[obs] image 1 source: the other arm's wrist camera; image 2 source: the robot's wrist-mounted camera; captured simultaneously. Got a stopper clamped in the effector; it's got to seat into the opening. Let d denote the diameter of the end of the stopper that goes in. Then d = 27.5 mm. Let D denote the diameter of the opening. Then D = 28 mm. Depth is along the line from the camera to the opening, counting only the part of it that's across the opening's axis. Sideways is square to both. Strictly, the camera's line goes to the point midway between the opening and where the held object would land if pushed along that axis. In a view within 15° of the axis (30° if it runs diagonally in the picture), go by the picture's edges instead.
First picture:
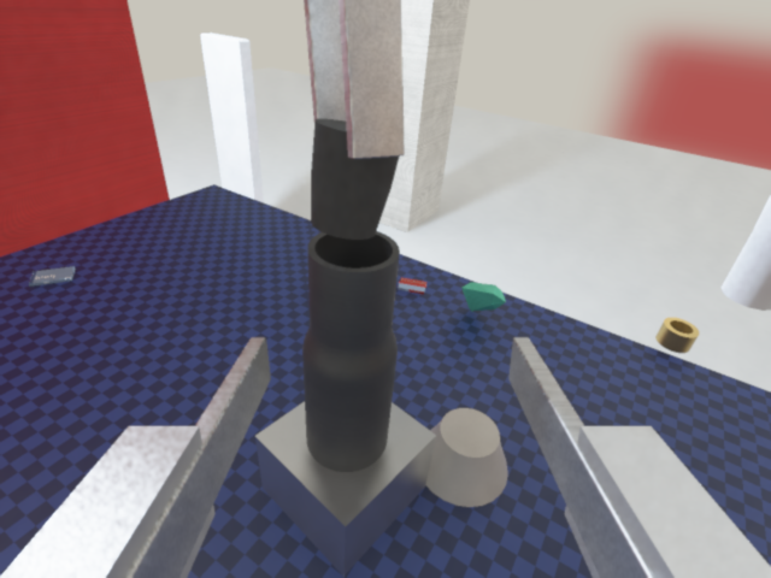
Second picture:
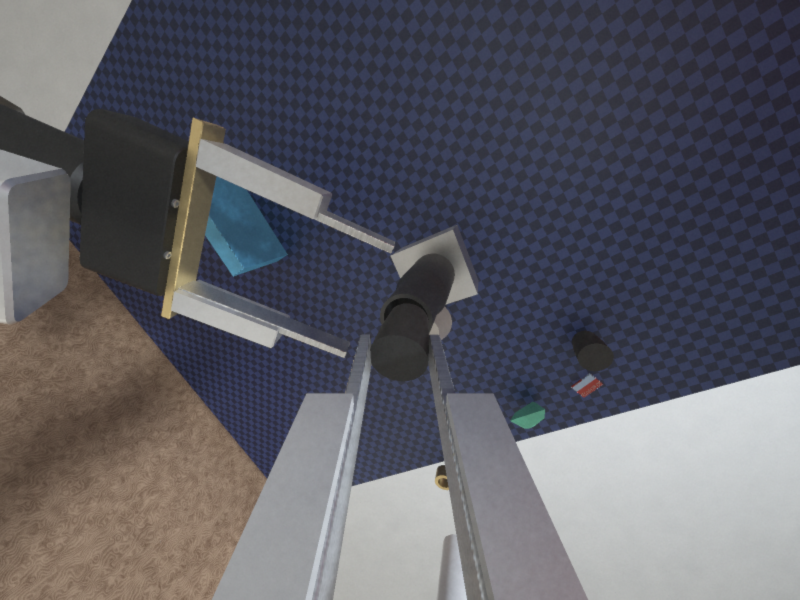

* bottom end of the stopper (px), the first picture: (343,227)
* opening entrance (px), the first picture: (354,247)
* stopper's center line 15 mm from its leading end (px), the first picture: (350,185)
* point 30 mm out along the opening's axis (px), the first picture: (357,166)
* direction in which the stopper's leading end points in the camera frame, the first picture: [-0.20, 0.89, 0.42]
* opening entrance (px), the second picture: (405,319)
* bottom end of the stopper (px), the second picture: (408,320)
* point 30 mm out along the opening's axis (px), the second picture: (391,342)
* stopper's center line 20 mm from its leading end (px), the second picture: (402,341)
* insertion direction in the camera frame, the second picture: [0.26, -0.34, 0.90]
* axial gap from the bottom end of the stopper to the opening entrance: 6.9 mm
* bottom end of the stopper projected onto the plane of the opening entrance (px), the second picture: (411,315)
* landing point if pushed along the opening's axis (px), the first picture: (343,244)

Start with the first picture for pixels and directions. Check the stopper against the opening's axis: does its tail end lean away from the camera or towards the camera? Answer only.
away

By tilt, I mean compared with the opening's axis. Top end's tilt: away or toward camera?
away

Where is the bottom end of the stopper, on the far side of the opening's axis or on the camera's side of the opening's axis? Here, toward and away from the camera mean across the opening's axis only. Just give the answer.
far side

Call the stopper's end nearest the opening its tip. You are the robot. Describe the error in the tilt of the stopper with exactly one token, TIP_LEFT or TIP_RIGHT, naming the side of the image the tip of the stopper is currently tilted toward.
TIP_LEFT

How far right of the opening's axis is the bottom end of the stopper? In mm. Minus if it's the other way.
-3.9

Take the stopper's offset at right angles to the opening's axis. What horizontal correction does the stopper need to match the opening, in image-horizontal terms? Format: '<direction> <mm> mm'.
right 3.9 mm

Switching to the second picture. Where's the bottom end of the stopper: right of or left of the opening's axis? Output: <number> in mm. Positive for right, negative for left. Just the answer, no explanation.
1.7

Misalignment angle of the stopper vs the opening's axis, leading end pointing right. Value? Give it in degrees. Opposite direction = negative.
-9

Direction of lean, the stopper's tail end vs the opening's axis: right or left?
right
